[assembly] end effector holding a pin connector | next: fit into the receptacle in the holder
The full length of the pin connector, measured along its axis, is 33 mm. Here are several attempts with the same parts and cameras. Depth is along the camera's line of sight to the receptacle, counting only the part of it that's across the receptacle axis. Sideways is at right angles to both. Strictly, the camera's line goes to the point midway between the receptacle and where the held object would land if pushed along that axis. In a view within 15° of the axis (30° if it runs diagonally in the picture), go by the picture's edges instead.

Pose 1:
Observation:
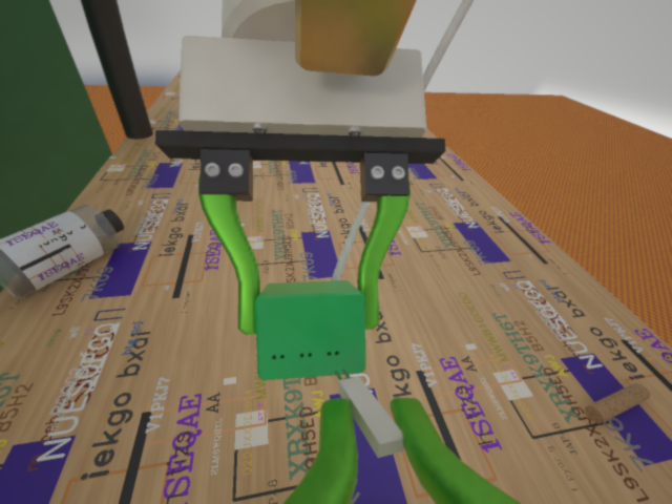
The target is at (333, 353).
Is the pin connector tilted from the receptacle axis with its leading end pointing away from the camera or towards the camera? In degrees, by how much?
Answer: towards, 8°
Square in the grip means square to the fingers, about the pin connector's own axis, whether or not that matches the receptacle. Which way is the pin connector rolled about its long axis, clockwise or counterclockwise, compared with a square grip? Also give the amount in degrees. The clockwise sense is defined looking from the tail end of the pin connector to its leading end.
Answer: clockwise, 1°
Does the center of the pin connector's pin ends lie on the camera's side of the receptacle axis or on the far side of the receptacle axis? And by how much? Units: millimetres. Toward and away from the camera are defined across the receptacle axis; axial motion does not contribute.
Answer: far side, 3 mm
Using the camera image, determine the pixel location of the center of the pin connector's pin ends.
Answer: (339, 371)
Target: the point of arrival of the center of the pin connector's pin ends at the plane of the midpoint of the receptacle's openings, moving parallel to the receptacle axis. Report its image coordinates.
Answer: (336, 361)
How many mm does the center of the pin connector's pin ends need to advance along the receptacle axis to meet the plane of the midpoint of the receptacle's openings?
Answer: 8 mm

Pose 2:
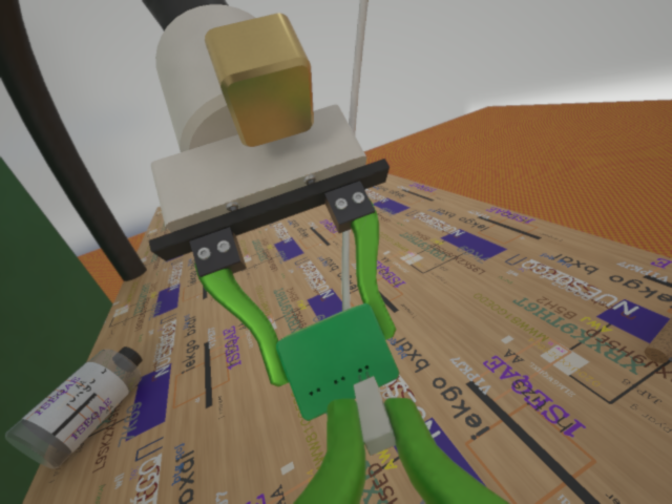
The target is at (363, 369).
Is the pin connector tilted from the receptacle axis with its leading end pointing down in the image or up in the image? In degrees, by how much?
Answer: up, 14°
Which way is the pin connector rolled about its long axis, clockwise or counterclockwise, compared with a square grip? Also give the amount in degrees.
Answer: counterclockwise, 23°
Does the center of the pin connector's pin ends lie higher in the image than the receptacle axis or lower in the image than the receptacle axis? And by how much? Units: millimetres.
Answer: 0 mm
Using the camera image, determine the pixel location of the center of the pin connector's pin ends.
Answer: (363, 374)
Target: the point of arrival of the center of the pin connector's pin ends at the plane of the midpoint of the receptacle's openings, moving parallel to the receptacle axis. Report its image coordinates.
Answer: (358, 369)
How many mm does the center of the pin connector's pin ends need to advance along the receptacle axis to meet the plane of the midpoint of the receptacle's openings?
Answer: Can't tell exactly when looking along the axis: about 0 to 13 mm. A look from the side would settle it.

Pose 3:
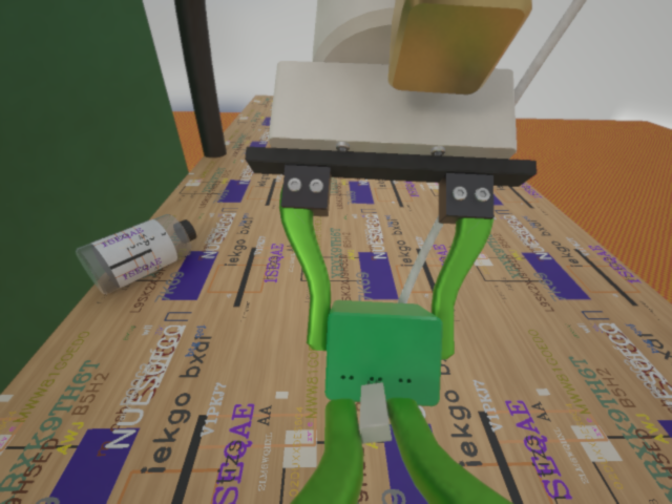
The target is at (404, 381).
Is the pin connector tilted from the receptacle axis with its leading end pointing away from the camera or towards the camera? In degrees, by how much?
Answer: away, 5°
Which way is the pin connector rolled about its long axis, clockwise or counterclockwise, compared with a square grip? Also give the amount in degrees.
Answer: counterclockwise, 9°
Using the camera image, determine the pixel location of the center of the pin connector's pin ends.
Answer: (372, 381)
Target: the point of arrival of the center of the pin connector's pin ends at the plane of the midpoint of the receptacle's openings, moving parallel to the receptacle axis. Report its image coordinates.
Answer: (372, 381)
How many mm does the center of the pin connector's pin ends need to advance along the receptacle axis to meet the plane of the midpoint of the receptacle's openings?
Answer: 0 mm

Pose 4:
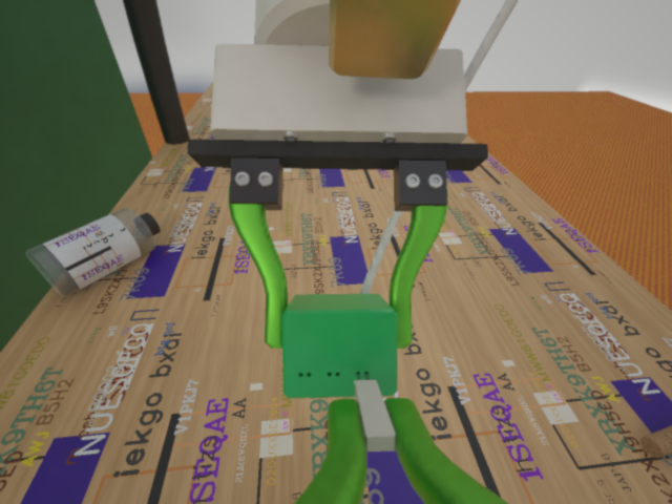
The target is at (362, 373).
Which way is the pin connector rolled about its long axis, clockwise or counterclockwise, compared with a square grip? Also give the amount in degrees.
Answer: 0°
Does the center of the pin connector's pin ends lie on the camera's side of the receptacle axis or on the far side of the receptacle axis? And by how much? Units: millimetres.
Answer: 0 mm
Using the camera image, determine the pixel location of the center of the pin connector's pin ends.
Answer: (362, 374)
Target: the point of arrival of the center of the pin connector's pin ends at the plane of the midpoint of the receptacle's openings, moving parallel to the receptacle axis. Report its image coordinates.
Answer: (362, 374)
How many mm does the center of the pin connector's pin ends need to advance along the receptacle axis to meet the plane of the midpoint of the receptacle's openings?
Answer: 0 mm

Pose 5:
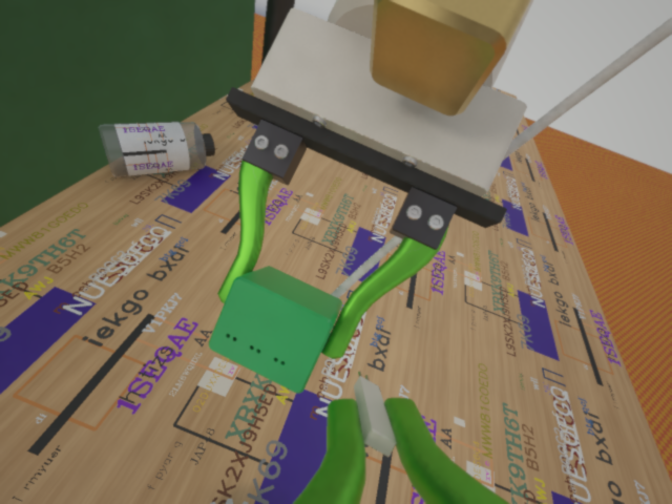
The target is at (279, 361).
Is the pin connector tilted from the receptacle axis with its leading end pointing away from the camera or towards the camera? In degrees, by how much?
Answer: away, 5°
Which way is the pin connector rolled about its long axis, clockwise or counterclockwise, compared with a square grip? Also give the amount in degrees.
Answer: clockwise, 31°
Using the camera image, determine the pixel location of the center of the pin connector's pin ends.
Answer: (363, 374)
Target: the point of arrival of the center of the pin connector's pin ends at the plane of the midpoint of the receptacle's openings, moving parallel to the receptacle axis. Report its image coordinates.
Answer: (363, 372)
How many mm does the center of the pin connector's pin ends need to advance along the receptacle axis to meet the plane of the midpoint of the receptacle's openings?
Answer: 2 mm

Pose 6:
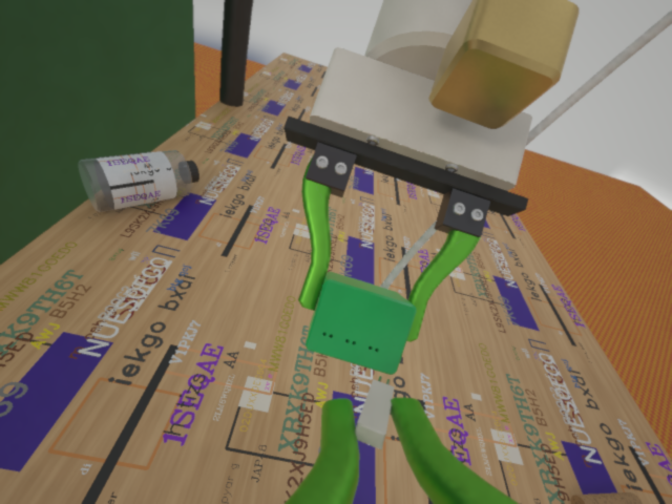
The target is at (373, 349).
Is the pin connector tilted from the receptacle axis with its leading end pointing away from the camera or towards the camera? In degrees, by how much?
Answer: away, 10°
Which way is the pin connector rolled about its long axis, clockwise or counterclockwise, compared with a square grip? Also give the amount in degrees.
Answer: clockwise, 16°
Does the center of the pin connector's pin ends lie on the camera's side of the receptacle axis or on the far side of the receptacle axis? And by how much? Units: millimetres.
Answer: far side, 2 mm
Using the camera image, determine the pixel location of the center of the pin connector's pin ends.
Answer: (384, 379)
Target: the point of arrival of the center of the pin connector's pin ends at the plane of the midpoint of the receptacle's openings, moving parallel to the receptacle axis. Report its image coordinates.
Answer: (375, 355)
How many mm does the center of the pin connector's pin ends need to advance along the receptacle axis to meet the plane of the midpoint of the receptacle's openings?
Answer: 20 mm

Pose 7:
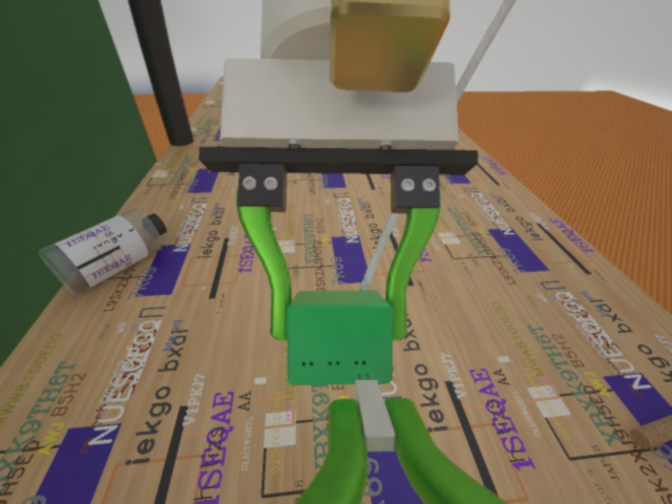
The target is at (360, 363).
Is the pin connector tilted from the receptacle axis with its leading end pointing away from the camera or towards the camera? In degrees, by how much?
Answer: 0°
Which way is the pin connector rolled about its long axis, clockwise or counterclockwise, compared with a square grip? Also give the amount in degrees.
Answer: 0°
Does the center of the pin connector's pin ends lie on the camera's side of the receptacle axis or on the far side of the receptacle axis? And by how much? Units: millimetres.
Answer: 0 mm
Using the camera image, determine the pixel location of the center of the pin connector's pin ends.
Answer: (363, 374)
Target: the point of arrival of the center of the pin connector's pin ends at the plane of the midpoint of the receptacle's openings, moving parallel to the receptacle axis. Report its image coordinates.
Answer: (360, 363)
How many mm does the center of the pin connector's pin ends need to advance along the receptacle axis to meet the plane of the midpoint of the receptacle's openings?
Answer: 9 mm

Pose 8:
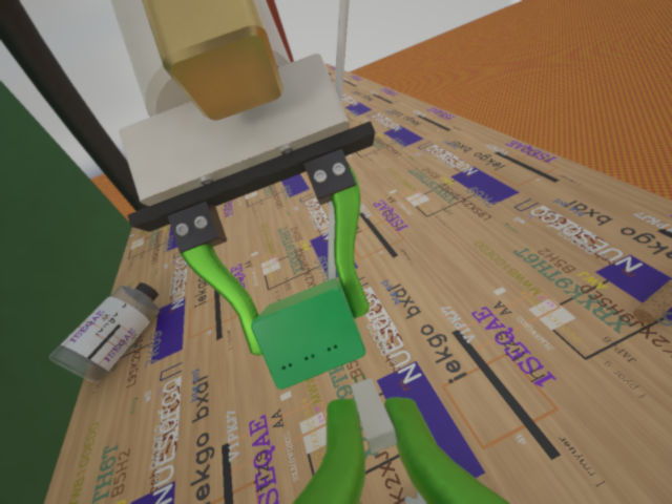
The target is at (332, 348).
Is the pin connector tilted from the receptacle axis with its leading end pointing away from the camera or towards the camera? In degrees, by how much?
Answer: away, 1°
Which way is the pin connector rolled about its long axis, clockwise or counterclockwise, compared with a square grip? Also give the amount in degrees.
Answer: counterclockwise, 18°
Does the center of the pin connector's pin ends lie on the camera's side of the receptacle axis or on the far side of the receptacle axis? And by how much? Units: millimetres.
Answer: far side, 3 mm
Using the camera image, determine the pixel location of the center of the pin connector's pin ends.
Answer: (358, 375)
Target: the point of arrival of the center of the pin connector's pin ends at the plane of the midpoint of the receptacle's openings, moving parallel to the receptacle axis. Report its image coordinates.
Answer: (354, 354)
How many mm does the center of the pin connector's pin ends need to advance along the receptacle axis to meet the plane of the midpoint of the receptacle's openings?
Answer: 18 mm
